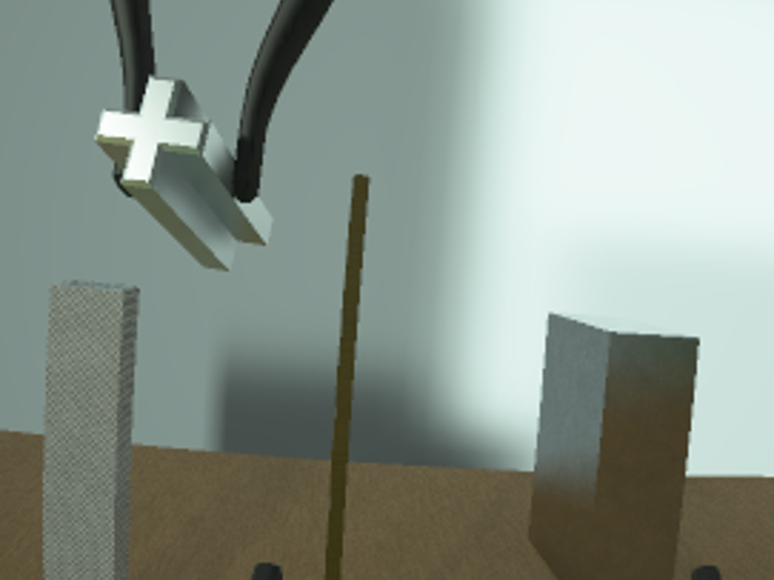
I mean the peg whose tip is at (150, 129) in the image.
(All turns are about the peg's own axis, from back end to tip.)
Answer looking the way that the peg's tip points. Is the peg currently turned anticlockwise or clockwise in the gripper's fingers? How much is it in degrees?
6 deg anticlockwise
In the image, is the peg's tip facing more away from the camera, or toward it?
toward
